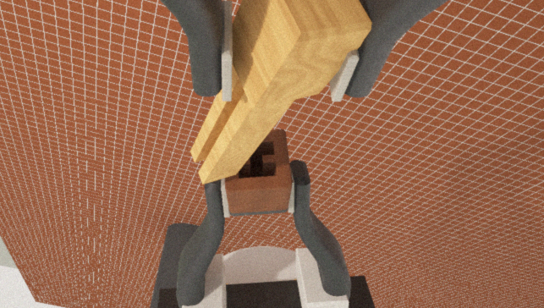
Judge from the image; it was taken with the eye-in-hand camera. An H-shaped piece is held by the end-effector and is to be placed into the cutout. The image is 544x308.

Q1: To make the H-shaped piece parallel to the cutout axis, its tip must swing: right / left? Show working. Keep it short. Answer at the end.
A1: Tip at [212, 163]
50 mm back along its center line: [264, 79]
If it were straight, that would be at [191, 69]
The difference has a component of 71.5 px right
At about 4.59 px/mm, that's 71.5 / 4.59 = 15.6 mm
Its back end leans asin(15.6 / 50) = 18° that way, so its tip points left
Answer: right
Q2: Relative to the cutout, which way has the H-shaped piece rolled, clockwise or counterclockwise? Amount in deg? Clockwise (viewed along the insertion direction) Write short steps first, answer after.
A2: Across its tip, its midline runs from [207, 149] to [218, 178]
Matched to the cutout, that would run from [212, 149] to [213, 178]
So it's rolled about 19° counterclockwise
Answer: 19° counterclockwise
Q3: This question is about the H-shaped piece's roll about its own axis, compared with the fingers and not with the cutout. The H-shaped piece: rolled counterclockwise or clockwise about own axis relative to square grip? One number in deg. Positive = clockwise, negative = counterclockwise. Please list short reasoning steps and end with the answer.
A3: Across its tip, its midline runs from [207, 149] to [218, 178]
Square in the fingers, that would run from [213, 149] to [212, 178]
So it's rolled about 22° counterclockwise
Answer: -22
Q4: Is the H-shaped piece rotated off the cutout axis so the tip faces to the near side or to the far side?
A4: far side
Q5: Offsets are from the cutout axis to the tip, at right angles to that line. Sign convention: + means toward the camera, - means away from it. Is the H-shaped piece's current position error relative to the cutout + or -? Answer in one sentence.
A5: The error is +.
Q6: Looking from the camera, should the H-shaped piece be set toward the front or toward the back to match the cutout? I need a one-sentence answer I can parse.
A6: It should be set toward the back.
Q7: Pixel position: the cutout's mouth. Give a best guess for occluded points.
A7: [256, 159]
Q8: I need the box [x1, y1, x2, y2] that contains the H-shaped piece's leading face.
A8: [193, 146, 232, 181]
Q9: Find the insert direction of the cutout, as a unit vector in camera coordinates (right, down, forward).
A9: [0.06, 0.48, 0.88]
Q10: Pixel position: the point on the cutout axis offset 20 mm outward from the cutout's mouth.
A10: [255, 129]
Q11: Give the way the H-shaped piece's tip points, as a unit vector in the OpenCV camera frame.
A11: [-0.26, 0.44, 0.86]
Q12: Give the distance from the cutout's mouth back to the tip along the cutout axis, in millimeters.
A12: 3.4
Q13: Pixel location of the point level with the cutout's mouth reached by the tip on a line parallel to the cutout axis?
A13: [213, 168]
